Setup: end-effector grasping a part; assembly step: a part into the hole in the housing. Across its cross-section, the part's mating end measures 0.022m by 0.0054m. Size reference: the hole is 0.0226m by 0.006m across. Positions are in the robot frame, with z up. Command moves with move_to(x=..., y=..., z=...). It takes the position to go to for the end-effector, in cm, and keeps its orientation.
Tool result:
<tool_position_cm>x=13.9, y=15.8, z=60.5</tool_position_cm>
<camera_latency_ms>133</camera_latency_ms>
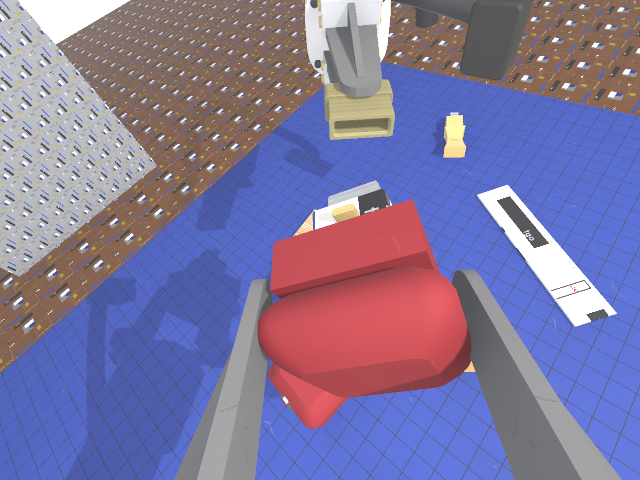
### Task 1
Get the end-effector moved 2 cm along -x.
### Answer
move_to(x=11.9, y=15.8, z=60.5)
